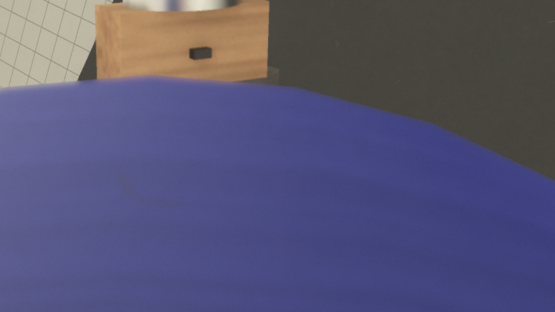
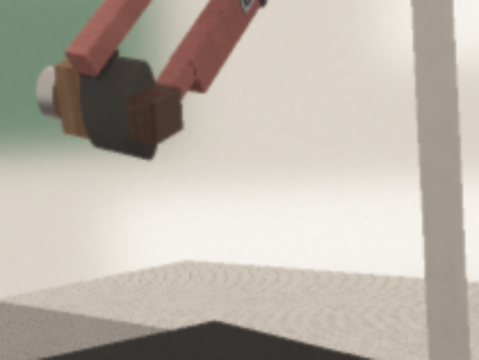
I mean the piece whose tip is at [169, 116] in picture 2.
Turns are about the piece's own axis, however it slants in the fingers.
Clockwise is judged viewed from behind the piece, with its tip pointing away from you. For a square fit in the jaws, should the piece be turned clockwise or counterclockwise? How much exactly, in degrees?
Clockwise, 28°
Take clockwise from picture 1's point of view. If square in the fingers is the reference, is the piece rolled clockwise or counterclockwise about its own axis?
Counterclockwise
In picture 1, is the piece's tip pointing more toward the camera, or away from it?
Away
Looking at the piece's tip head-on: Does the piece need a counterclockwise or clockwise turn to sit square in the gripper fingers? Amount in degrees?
Counterclockwise, 28°
